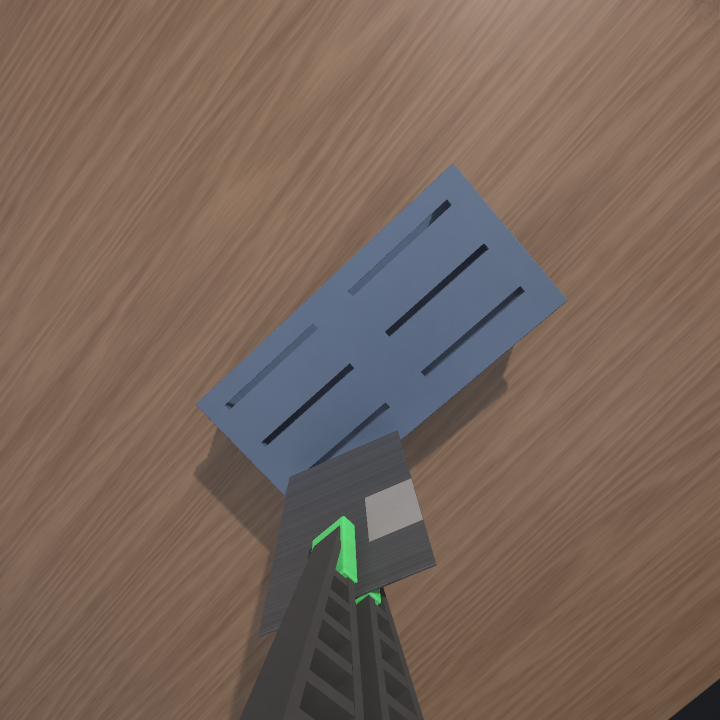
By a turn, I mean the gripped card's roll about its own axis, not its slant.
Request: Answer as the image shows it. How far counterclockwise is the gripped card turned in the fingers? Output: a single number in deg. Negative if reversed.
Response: -18
